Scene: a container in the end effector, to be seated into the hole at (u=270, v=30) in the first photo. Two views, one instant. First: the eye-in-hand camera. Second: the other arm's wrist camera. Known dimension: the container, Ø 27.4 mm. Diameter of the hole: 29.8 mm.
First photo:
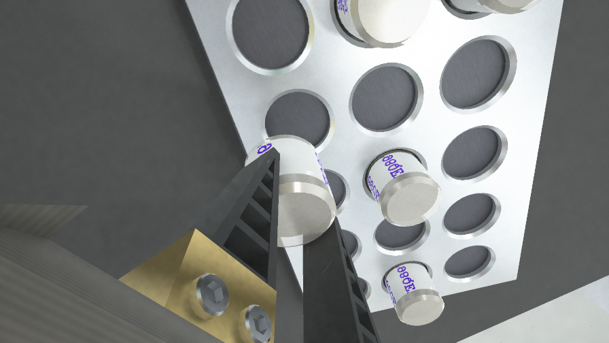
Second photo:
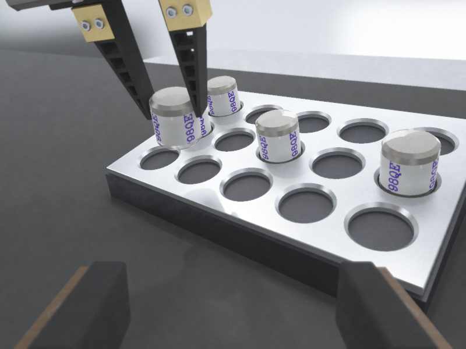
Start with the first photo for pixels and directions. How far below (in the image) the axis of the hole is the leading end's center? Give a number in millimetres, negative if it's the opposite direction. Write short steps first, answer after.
Leading end at (282, 163), hole at (270, 30)
Gap along the axis ≈ 28.5 mm
Pushed straight in, it lands at (281, 133)
Its miss has a component of 102.2 px toward the bottom of the picture
Scale that way ≈ 2.43 px/mm
Offset = 102.2 / 2.43 = 42.1 mm
Final answer: 42.1
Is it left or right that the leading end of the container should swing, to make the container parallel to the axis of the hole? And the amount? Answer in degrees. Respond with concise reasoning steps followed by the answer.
Leading end at (282, 163)
20 mm back along its center line: (289, 200)
If it were straight, that would be at (282, 194)
The difference has a component of 5.8 px right
At about 3.17 px/mm, that's 5.8 / 3.17 = 1.8 mm
Its back end leans asin(1.8 / 20) = 5° that way, so its leading end points left
Final answer: 5 degrees right
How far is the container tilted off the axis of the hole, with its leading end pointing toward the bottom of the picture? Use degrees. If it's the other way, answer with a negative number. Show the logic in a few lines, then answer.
Leading end at (282, 163)
20 mm back along its center line: (289, 200)
If it were straight, that would be at (282, 194)
The difference has a component of 7.3 px toward the bottom of the picture
At about 2.6 px/mm, that's 7.3 / 2.6 = 2.8 mm
Its back end leans asin(2.8 / 20) = 8° that way, so its leading end points toward the top of the picture
Final answer: -8
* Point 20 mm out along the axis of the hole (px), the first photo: (269, 36)
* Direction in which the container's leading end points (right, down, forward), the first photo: [-0.17, -0.62, 0.77]
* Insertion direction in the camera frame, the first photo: [-0.08, -0.51, 0.86]
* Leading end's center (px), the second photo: (179, 139)
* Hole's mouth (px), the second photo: (158, 156)
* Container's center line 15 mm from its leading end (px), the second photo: (176, 117)
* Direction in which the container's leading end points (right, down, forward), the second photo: [0.03, 0.78, 0.63]
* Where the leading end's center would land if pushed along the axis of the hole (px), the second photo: (191, 176)
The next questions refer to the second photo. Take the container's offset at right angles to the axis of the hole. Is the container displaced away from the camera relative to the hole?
No
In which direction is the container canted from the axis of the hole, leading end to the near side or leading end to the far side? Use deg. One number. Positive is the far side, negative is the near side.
6
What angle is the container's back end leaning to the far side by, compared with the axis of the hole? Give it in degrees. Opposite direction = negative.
-6
